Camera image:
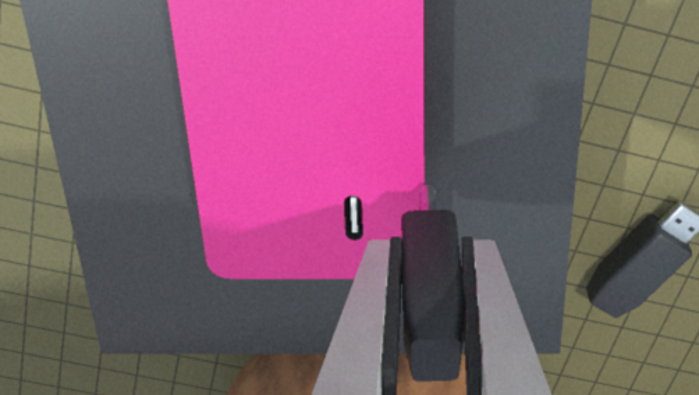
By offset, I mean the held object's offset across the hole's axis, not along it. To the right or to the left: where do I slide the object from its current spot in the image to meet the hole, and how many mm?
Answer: To the left, 11 mm

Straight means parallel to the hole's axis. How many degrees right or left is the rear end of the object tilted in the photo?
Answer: 3° right.

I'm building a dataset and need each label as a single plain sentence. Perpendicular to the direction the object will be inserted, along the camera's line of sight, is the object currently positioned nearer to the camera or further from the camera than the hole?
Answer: It is positioned nearer to the camera.

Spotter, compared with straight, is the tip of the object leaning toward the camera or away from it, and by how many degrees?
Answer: Toward the camera, 6°

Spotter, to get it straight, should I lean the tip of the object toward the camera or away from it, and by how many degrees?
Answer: Away from the camera, 6°

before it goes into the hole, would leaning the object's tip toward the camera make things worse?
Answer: yes
